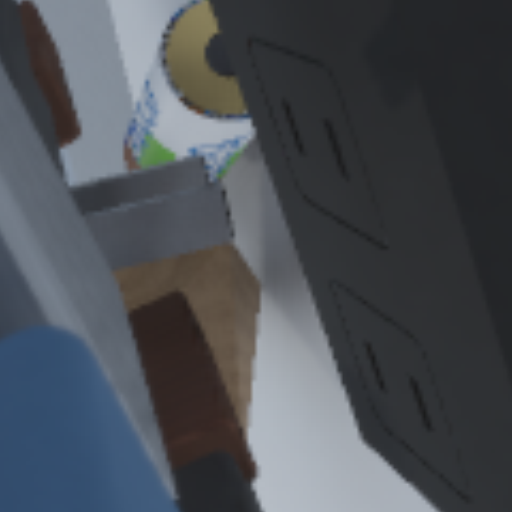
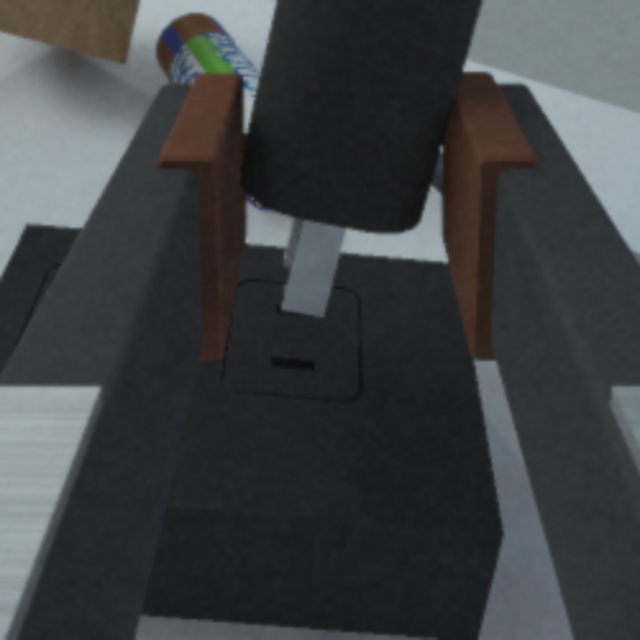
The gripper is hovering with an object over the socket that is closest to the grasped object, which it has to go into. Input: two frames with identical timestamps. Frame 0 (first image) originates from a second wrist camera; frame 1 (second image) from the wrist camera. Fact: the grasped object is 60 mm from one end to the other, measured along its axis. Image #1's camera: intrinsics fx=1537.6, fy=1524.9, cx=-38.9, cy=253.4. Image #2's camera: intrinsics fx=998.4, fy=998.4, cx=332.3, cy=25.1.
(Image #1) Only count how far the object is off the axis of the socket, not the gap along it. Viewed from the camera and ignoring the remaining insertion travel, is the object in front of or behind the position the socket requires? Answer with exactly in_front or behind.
in_front

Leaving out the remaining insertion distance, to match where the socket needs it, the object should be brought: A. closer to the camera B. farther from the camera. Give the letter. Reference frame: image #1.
B

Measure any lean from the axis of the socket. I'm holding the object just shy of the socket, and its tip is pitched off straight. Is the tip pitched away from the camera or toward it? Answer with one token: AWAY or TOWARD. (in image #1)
TOWARD

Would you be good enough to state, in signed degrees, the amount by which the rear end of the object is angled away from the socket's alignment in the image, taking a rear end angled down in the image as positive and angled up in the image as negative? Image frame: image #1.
-10°

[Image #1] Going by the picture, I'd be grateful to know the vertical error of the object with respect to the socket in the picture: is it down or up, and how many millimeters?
Down, 2 mm

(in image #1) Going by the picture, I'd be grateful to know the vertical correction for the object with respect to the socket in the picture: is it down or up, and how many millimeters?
Up, 2 mm
